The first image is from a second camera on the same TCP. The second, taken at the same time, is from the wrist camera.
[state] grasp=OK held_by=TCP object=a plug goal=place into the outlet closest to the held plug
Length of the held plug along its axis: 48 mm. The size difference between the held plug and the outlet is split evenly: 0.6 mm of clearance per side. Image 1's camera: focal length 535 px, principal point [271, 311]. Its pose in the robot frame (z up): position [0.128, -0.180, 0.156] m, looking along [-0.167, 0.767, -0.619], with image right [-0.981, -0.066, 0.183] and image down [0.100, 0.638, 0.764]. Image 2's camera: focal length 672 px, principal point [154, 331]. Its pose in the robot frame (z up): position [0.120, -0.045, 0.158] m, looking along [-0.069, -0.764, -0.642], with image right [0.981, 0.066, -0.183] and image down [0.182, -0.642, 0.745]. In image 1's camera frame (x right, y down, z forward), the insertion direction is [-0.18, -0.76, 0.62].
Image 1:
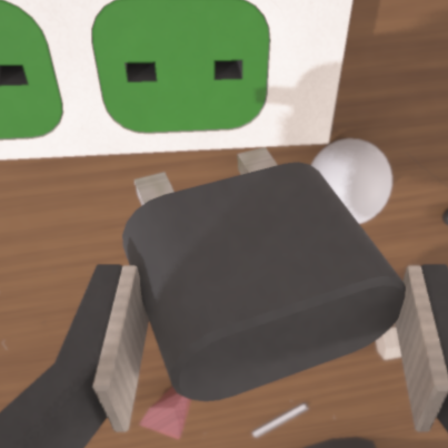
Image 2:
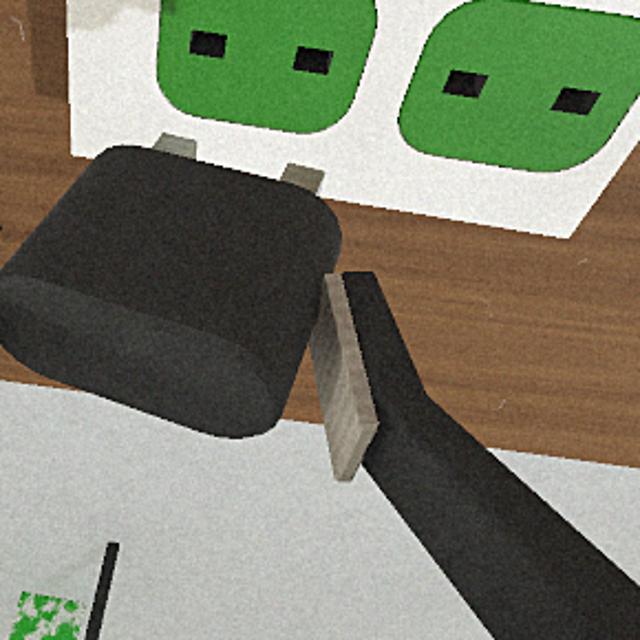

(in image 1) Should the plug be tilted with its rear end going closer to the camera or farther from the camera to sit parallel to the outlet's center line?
Closer

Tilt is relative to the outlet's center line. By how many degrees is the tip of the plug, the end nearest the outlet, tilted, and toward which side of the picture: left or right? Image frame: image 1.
12° to the left

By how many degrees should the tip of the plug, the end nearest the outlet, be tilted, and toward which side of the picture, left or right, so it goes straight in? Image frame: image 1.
12° to the right

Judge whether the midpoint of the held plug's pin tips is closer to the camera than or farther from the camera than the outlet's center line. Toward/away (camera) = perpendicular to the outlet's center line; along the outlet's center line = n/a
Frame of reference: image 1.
Farther

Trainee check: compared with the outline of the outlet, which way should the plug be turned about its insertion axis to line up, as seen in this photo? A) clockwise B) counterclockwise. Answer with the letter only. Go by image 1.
A

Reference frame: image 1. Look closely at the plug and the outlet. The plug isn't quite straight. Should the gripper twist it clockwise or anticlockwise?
clockwise
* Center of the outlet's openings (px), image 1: [185, 71]
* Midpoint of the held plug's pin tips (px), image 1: [201, 169]
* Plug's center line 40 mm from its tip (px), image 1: [277, 307]
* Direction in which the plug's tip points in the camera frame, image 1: [-0.39, -0.73, 0.57]
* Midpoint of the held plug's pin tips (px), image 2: [241, 159]
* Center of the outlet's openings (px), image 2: [260, 52]
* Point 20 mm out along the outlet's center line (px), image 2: [251, 103]
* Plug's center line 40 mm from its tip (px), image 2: [147, 320]
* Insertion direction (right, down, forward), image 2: [0.18, -0.74, 0.64]
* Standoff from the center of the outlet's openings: 40.0 mm
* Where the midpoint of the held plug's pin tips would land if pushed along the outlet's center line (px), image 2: [261, 47]
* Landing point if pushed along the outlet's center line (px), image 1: [185, 75]
